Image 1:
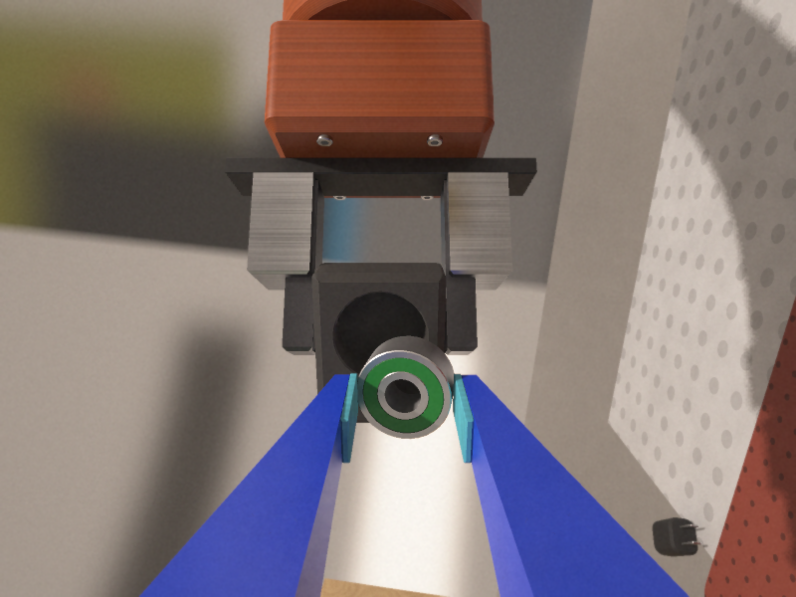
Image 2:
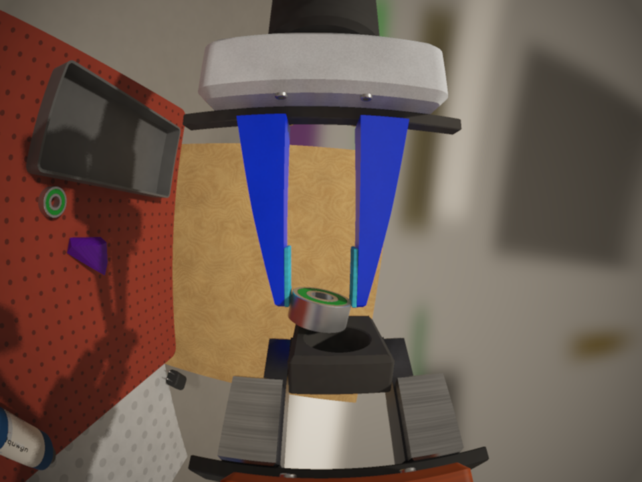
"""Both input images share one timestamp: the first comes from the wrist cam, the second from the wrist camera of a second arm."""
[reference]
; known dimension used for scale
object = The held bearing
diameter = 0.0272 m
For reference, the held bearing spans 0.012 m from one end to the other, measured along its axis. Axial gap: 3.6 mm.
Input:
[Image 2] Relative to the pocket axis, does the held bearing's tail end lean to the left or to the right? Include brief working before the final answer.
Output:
Leading end at (316, 320)
10 mm back along its center line: (321, 299)
If it were straight, that would be at (317, 299)
The difference has a component of 4.3 px to the right
At about 2.23 px/mm, that's 4.3 / 2.23 = 1.9 mm
Its tail end leans asin(1.9 / 10) = 11° that way, so its leading end points to the left
Answer: Right
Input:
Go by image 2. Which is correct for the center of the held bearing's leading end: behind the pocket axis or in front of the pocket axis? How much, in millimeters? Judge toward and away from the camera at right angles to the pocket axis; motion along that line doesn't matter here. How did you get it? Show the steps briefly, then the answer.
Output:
Image 2: leading end at (316, 320), pocket at (337, 337)
Image 1: leading end at (410, 378), pocket at (380, 337)
Let g be the gap along the axis, d the offset away from image 2's camera, and s the offset to the right in image 2
s ≈ -9.2 mm
In image 2 it looks 7.7 mm out along the axis: 0.92 g + 0.4 d + 0.02 s = 7.7
In image 1 it looks 11.4 mm out along the axis: 0.35 g + 0.93 d + 0.05 s = 11.4
Solving: g = 3.6 mm, d = 11.4 mm
Answer: 11.4 mm behind
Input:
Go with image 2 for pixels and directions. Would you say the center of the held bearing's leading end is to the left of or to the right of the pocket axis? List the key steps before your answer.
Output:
Leading end at (316, 320), pocket at (337, 337)
Gap along the axis ≈ 3.6 mm
Pushed straight in, it lands at (316, 327)
Its miss has a component of 20.9 px to the left
Scale that way ≈ 2.27 px/mm
Offset = 20.9 / 2.27 = 9.2 mm
Answer: Left
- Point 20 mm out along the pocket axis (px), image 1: (378, 364)
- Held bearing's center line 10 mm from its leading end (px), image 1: (403, 393)
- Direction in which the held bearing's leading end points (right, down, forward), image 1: [0.19, -0.27, 0.94]
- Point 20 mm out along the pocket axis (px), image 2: (339, 292)
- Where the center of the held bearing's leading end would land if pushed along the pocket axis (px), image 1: (409, 373)
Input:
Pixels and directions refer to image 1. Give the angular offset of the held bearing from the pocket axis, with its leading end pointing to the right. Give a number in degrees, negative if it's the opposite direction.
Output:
+11
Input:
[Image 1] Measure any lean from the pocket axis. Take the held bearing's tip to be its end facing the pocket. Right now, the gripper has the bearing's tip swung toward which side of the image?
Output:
Right
